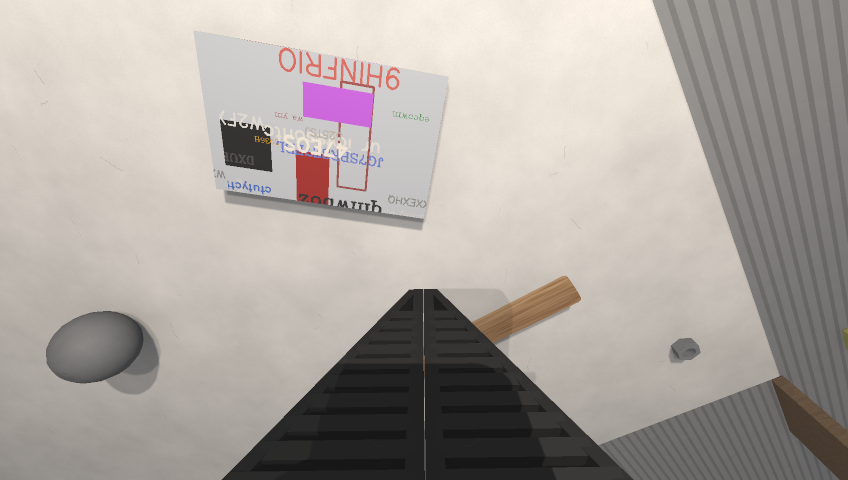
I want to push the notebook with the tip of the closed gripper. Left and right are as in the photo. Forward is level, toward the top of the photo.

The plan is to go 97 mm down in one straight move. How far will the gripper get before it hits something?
All the way
